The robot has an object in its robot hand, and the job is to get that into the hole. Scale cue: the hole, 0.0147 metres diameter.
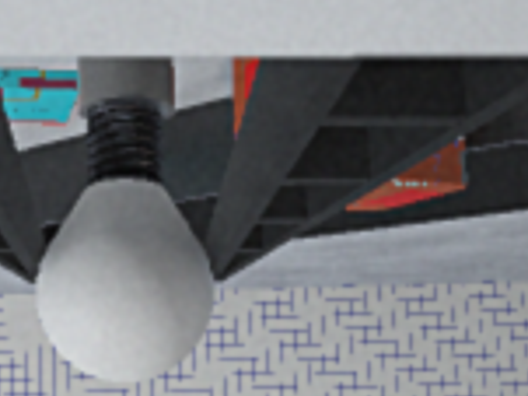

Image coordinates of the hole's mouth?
(126, 112)

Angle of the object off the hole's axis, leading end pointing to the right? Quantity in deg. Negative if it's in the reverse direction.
1

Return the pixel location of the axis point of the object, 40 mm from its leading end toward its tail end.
(125, 341)

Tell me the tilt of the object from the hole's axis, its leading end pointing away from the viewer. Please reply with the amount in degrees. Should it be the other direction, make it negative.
6

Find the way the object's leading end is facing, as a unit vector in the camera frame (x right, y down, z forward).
[0.00, -0.98, 0.20]

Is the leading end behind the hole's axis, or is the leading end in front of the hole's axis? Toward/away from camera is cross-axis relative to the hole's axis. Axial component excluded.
In front

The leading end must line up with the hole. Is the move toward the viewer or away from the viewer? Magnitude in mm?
Away, 4 mm

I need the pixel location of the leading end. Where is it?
(124, 116)

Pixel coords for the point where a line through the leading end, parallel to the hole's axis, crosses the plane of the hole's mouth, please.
(124, 105)

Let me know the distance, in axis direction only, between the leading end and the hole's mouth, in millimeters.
2 mm

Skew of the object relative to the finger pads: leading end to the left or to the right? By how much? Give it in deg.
0 degrees

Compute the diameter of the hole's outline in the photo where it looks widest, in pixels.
81 px

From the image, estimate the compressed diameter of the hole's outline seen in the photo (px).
25 px

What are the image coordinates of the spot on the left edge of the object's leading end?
(86, 117)
